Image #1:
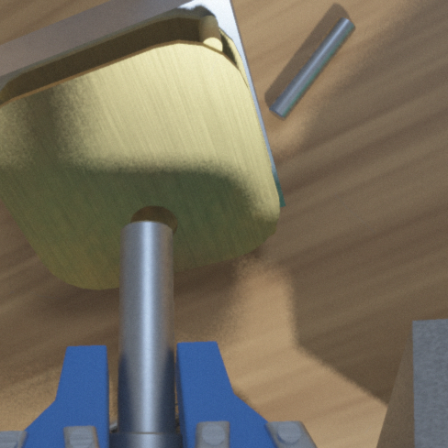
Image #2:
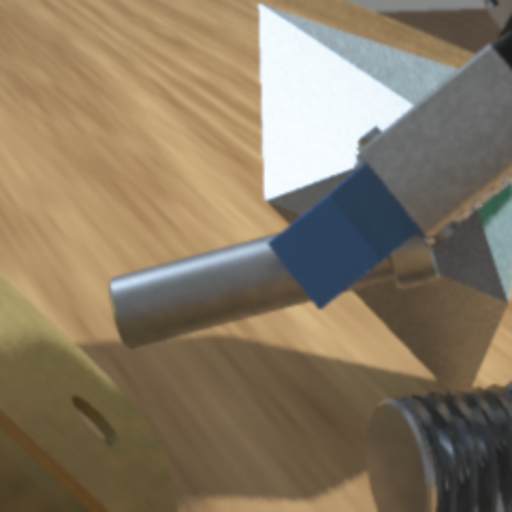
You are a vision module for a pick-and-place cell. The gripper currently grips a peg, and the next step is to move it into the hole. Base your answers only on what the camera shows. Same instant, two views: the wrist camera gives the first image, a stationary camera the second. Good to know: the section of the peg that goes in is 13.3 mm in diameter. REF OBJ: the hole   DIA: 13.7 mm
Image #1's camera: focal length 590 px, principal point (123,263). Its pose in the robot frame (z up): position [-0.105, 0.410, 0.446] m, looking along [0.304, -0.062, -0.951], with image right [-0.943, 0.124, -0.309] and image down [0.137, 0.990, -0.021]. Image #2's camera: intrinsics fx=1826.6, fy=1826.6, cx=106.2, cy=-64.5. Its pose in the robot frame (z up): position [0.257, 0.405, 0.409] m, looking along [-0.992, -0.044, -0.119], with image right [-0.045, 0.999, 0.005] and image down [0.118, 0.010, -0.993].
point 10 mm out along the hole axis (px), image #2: (137,385)
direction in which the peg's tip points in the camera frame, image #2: [-0.95, 0.28, 0.12]
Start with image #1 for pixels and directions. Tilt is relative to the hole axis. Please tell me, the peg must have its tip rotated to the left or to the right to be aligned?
To the right.
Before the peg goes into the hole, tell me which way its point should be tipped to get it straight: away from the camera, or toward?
Away
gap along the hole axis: 16.7 mm
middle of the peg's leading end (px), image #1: (146,229)
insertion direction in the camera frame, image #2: [-0.71, 0.71, 0.04]
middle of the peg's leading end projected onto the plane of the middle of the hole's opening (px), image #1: (148,191)
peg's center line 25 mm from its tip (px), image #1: (146,325)
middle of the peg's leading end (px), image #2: (118,313)
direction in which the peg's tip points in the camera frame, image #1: [0.01, -0.94, 0.33]
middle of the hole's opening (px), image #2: (98,423)
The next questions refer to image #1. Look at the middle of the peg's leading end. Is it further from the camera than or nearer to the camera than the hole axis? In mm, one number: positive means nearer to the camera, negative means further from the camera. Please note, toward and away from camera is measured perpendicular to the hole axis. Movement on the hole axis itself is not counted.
11.4
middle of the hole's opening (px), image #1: (153,224)
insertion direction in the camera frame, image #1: [0.06, -0.67, 0.74]
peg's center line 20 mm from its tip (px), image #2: (223,285)
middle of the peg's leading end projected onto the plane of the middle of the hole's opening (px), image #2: (53,377)
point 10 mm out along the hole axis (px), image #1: (153,247)
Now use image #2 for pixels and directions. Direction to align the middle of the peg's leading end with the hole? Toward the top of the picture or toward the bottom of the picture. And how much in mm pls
11.6 mm down
